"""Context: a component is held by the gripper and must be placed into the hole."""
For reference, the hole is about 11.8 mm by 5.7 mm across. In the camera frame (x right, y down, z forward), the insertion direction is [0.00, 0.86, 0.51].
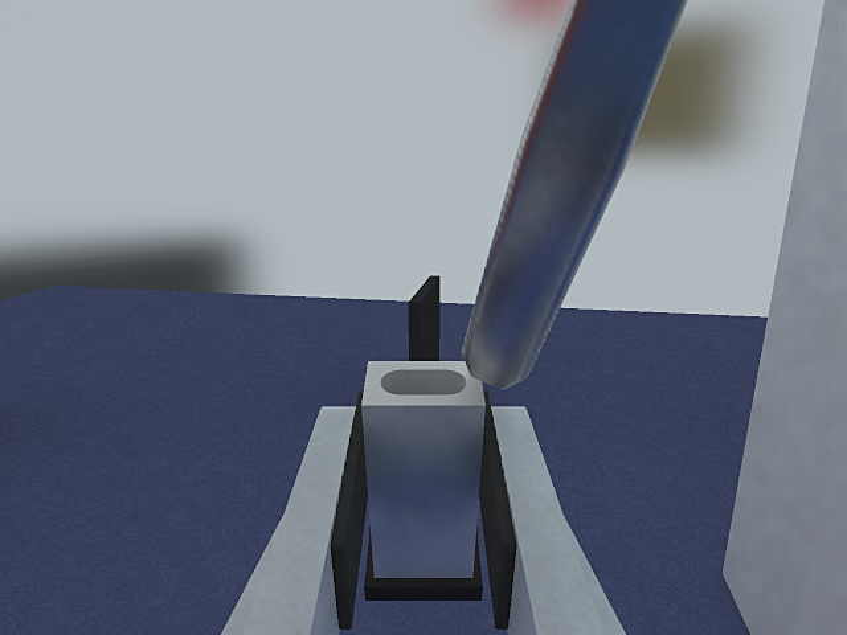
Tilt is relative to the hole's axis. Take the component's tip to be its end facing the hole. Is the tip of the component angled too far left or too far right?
Too far left
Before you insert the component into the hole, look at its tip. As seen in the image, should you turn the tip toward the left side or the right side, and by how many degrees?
The right side, 8 degrees
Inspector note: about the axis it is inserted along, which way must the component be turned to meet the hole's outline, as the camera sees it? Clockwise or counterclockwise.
counterclockwise
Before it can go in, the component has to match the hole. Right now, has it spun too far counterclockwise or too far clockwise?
clockwise
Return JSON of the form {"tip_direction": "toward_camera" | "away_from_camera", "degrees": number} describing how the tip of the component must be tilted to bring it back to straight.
{"tip_direction": "toward_camera", "degrees": 19}
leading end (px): [488, 378]
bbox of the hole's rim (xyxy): [380, 369, 466, 394]
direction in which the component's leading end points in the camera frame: [-0.11, 0.64, 0.76]
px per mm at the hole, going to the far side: 4.4
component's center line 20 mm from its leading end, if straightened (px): [498, 241]
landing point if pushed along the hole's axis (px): [488, 383]
